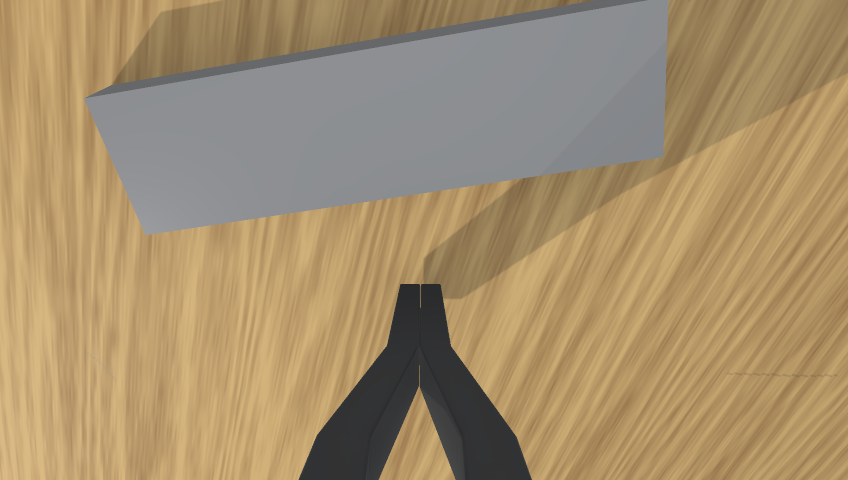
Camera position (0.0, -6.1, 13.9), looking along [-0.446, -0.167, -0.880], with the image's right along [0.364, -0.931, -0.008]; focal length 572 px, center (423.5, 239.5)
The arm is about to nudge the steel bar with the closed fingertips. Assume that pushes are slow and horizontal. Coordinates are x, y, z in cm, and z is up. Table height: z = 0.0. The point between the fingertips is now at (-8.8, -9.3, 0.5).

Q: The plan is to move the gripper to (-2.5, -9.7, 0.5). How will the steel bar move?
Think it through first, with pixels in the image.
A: The push goes from (420, 304) to (533, 104).
In the image, it goes mostly up.
The center of mass is at (381, 120).
The push's line passes right of the center of mass.
Pushing up, right of the center of mass, turns it counterclockwise.
Answer: It slides, and turns counterclockwise by about 20° (seen from above).

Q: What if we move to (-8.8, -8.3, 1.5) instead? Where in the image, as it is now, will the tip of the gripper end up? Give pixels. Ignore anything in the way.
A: (383, 315)
